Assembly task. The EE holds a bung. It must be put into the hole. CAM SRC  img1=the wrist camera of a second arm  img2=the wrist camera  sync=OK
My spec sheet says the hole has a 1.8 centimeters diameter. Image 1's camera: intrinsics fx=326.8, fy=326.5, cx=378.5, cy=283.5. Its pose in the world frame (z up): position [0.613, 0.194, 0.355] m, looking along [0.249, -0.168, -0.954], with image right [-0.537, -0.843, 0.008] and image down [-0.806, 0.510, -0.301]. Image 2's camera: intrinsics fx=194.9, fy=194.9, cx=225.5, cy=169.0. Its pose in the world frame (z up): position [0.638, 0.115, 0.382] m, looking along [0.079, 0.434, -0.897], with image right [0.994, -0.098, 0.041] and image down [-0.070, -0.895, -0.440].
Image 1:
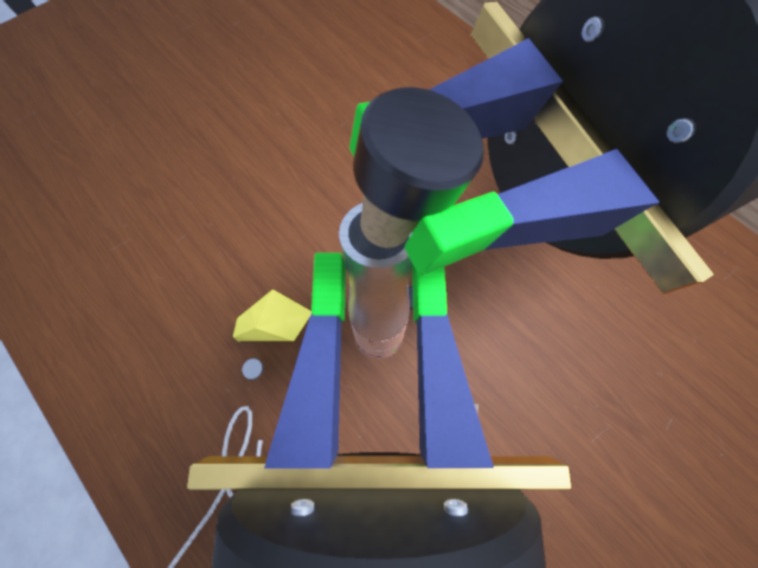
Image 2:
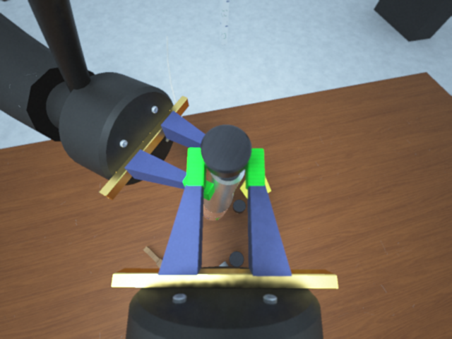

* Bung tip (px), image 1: [385, 225]
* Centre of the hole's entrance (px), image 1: [378, 232]
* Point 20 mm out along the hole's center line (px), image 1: [378, 185]
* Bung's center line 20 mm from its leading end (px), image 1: [405, 178]
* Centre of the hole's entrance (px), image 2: [227, 168]
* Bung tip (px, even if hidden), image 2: [225, 166]
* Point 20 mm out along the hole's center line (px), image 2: [232, 153]
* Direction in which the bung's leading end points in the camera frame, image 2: [0.00, 0.24, 0.97]
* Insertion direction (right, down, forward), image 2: [-0.14, 0.40, 0.91]
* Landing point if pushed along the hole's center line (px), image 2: [224, 169]
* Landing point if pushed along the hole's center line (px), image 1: [384, 235]

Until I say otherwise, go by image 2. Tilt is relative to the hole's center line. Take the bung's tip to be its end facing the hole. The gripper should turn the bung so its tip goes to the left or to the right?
So the tip goes to the left.

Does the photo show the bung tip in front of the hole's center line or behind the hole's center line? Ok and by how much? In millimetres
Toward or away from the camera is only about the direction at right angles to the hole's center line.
1.5 mm in front

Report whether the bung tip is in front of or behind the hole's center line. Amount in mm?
1.5 mm in front

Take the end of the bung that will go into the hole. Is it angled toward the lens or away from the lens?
Away from the lens
